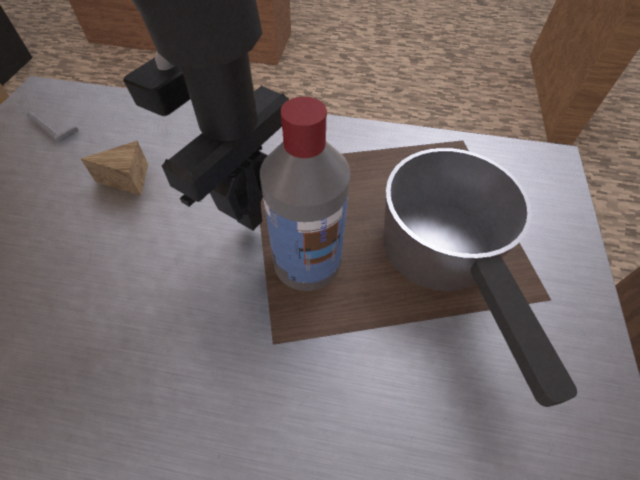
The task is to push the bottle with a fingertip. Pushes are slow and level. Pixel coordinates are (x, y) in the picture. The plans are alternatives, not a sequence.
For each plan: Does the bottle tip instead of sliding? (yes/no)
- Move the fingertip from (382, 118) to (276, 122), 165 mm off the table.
yes
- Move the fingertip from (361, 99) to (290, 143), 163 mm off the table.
yes
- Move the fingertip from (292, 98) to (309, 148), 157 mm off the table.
yes
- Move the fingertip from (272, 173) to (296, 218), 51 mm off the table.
no
